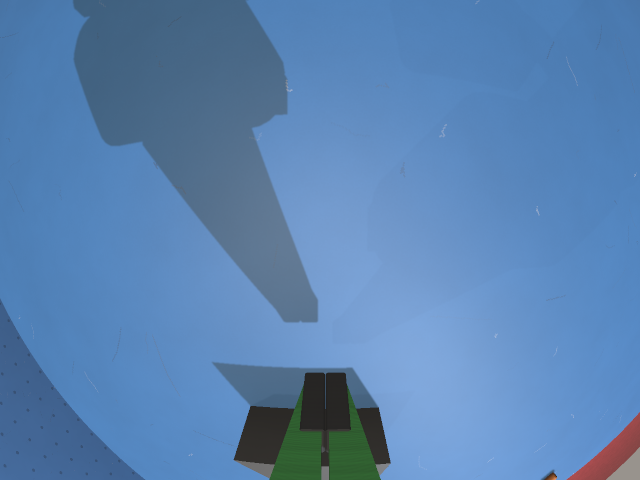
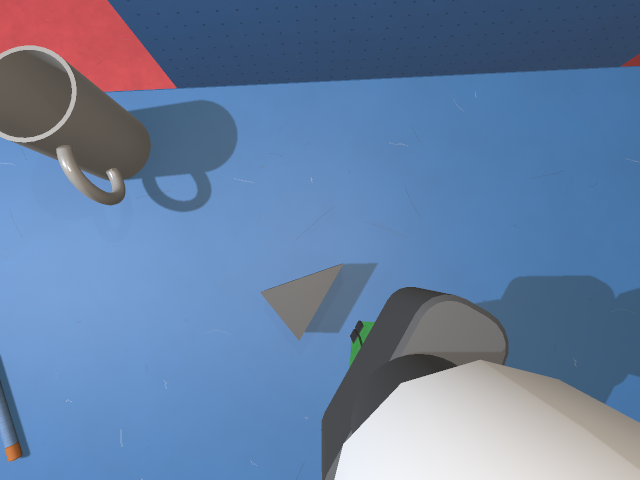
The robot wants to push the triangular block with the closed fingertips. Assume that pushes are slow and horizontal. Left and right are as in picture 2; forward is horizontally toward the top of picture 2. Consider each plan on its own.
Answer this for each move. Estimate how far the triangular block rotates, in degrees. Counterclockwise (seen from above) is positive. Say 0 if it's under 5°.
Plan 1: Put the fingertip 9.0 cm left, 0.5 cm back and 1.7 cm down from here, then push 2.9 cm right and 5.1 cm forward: -50
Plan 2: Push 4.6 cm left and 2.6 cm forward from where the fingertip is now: 0
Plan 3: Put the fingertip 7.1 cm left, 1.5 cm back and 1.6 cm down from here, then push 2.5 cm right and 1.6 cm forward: 26
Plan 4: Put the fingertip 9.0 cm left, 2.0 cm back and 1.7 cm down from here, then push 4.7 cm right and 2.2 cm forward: 32
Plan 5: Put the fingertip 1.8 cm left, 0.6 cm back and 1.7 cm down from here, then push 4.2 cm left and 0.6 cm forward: -29
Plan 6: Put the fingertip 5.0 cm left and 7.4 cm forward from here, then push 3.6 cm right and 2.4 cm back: -21
